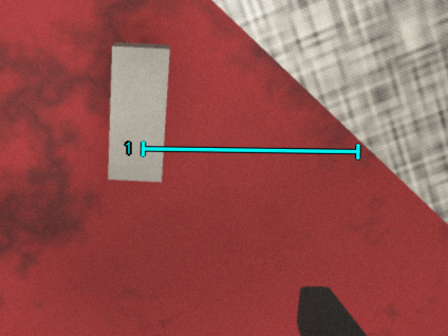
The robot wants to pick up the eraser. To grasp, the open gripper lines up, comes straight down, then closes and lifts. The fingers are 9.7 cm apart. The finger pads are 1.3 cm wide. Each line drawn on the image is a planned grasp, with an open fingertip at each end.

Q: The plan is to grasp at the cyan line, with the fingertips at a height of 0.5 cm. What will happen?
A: A finger hits the eraser on the way in.
